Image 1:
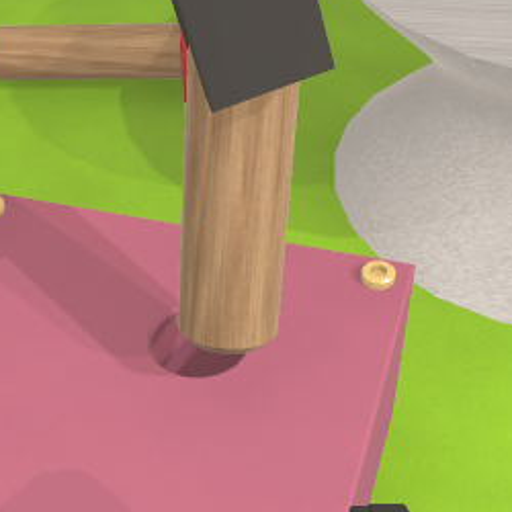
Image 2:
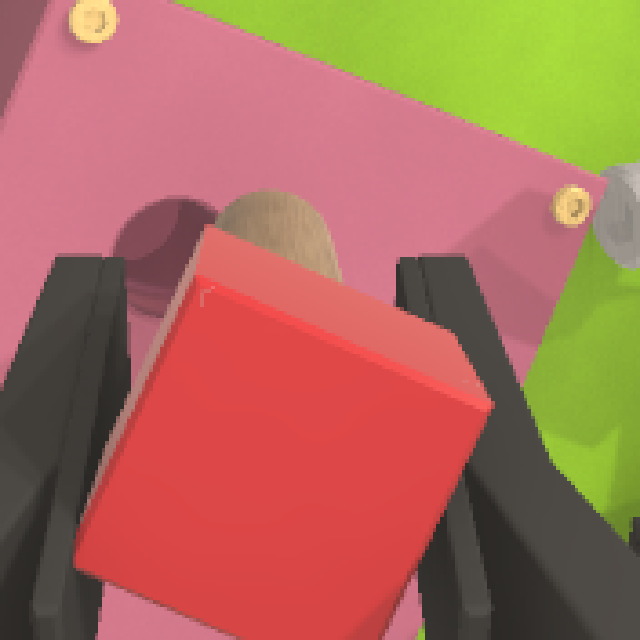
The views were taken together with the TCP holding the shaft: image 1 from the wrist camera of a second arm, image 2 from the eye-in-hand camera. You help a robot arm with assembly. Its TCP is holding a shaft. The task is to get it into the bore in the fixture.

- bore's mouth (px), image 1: [198, 339]
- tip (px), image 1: [226, 336]
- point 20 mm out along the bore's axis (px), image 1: [192, 248]
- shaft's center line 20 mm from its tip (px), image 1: [234, 211]
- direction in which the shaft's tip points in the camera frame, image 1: [-0.01, 0.89, 0.45]
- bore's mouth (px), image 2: [173, 261]
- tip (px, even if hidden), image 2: [269, 248]
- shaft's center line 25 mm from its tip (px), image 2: [271, 298]
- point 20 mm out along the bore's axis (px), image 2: [222, 316]
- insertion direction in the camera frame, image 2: [-0.34, -0.17, 0.92]
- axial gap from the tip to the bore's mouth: 0.0099 m
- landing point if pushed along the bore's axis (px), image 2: [242, 225]
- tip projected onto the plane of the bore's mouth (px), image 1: [228, 379]

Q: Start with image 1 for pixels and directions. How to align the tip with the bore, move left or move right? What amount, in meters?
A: 0.0045 m left

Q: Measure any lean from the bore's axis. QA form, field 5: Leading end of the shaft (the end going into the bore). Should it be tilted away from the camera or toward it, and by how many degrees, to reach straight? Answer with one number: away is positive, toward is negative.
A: 20.6°

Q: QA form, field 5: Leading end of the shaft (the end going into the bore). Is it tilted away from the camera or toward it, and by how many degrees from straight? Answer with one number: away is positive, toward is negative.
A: -20.6°

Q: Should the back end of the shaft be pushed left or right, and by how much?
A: Left, 5.3°

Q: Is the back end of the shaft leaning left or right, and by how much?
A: Right, 5.3°

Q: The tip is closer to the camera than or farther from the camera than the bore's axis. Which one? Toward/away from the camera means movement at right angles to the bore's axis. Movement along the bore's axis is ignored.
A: closer

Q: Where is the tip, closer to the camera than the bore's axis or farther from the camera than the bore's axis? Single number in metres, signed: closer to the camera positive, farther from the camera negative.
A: 0.0091

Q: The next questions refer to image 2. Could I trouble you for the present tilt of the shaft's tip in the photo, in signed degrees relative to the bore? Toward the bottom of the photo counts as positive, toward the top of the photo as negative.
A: +6.9°
